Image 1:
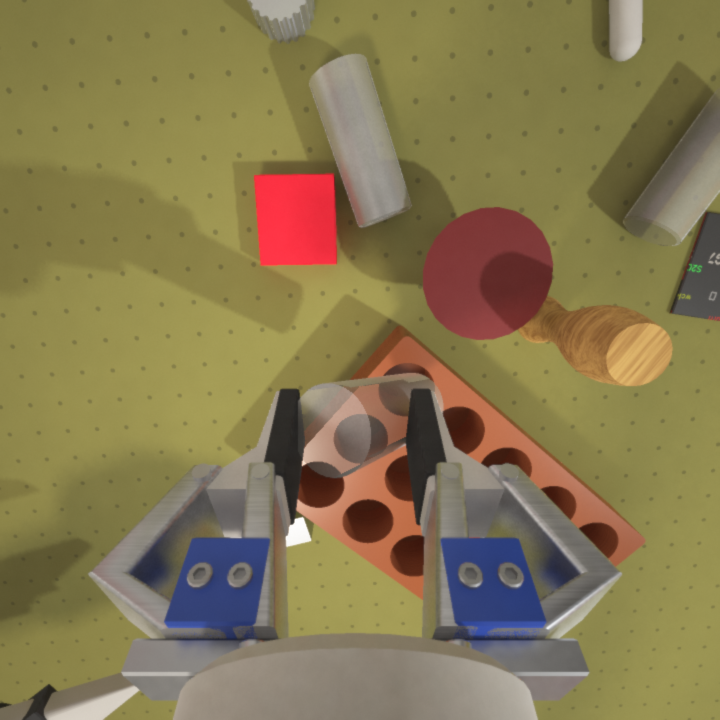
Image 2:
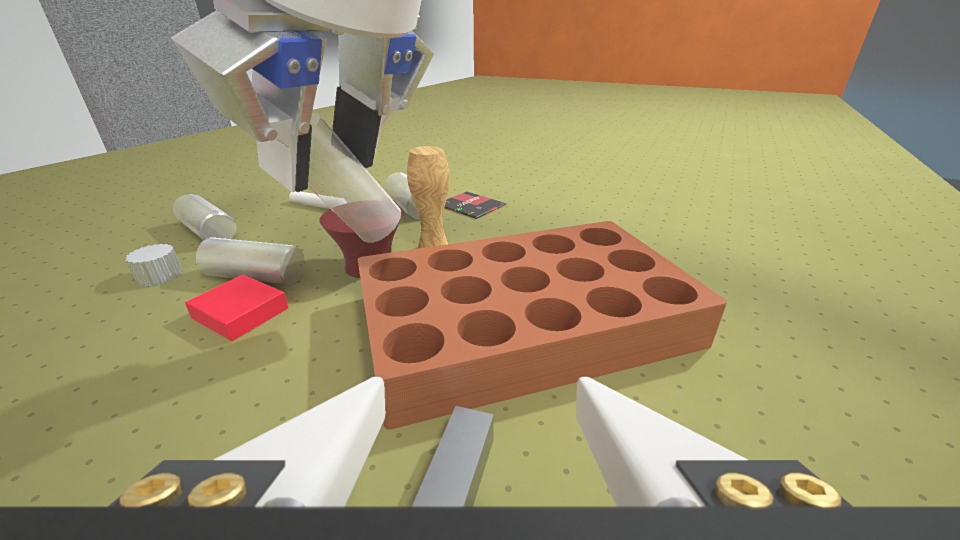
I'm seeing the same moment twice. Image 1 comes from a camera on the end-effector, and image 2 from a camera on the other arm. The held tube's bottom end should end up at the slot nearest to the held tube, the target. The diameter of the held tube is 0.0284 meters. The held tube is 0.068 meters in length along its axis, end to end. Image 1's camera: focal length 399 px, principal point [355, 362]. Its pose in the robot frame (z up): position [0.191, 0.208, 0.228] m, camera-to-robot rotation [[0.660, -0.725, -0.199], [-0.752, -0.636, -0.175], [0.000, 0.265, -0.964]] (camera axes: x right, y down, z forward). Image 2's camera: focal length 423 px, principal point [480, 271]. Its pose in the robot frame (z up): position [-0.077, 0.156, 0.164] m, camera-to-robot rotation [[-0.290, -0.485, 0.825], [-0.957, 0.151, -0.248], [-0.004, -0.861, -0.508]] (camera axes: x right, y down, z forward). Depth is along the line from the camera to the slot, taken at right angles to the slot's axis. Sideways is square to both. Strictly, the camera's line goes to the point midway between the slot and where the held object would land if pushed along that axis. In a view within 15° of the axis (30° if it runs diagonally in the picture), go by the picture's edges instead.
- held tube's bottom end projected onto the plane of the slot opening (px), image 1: [405, 383]
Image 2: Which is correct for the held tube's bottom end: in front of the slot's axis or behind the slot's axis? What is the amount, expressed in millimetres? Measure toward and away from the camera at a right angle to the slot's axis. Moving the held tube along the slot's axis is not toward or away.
behind, 2.0 mm
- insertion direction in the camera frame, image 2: [0.00, 0.86, 0.51]
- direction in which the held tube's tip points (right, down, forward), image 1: [0.50, -0.02, 0.87]
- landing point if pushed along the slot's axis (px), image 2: [387, 267]
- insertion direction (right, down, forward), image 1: [0.00, -0.27, 0.96]
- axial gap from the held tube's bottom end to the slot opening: 29.4 mm
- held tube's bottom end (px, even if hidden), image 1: [413, 404]
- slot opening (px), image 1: [406, 390]
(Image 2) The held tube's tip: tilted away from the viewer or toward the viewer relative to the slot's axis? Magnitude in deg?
away, 13 deg
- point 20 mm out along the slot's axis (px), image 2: [389, 239]
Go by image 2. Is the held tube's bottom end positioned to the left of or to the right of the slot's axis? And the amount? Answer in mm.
left, 3.2 mm
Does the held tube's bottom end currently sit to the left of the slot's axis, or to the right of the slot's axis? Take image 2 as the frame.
left
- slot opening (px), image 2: [392, 268]
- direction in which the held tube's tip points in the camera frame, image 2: [0.44, 0.56, 0.70]
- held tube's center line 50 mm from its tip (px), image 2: [322, 161]
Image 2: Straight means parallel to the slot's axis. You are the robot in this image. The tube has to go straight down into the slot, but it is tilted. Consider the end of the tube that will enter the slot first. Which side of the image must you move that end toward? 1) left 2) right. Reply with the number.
1
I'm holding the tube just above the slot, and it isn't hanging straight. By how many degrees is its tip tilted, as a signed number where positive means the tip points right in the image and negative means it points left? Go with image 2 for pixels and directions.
30°
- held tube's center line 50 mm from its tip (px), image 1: [358, 421]
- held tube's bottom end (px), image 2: [381, 224]
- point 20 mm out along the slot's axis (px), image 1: [411, 404]
